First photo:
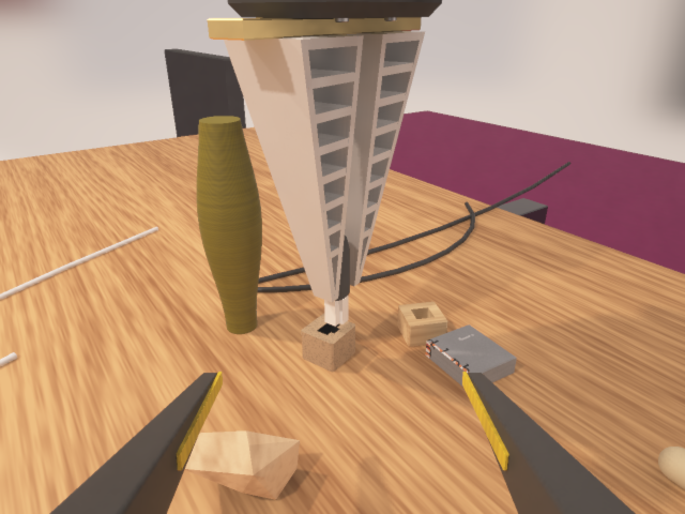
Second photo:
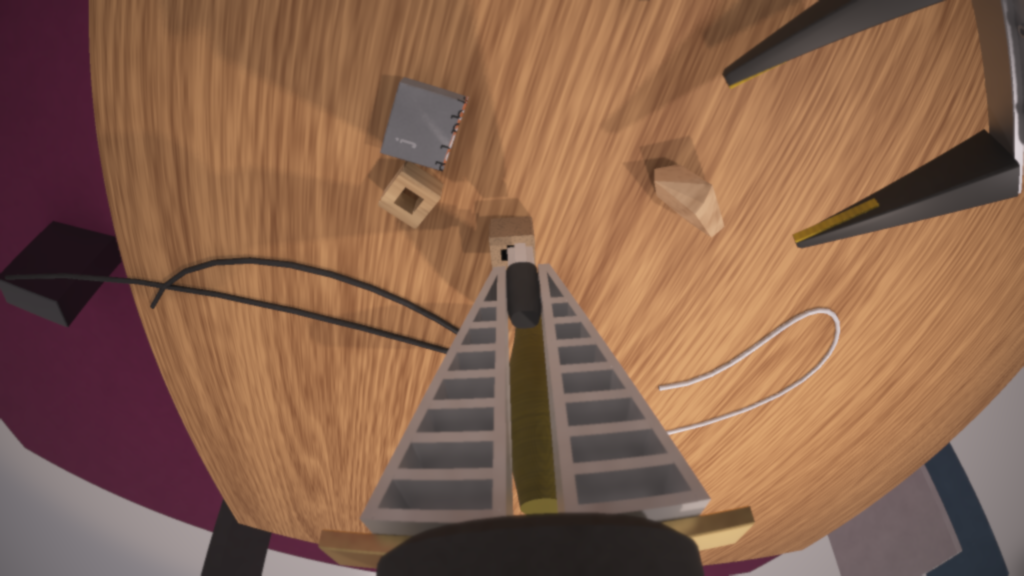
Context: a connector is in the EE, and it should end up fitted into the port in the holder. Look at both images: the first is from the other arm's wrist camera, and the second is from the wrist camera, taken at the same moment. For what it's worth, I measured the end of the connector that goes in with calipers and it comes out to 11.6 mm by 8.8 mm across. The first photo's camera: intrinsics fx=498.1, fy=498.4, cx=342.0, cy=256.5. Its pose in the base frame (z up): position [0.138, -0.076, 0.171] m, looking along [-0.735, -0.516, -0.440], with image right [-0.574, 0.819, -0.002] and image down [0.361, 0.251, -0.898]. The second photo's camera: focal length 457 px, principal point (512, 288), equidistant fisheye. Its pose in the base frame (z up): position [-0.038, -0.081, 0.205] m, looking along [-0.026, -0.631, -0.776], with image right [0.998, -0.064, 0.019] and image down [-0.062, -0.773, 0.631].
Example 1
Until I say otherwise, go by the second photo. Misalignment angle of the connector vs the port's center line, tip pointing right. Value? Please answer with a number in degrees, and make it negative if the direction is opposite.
0

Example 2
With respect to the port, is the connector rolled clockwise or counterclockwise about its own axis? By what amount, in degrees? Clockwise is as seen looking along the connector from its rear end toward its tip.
0°

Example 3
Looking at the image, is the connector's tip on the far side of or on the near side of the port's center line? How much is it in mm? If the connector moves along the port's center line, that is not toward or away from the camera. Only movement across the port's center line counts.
8 mm to the near side

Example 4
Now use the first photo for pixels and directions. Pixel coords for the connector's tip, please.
(336, 319)

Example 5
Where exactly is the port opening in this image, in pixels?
(328, 327)

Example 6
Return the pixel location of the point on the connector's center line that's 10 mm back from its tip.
(336, 302)

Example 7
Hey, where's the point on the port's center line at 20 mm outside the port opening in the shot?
(328, 295)

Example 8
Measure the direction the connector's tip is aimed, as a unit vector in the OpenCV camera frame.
[0.01, 0.90, 0.44]

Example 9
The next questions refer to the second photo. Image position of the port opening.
(513, 254)

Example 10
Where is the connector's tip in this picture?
(520, 252)

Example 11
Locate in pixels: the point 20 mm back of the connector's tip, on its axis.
(522, 278)

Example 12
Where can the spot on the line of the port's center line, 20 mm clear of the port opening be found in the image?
(513, 279)

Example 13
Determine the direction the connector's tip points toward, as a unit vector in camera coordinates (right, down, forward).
[-0.03, -0.63, 0.77]

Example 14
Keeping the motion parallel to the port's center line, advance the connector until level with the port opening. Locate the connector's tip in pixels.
(519, 240)

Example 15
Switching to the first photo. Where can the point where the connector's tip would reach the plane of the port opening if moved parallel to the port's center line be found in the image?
(337, 336)
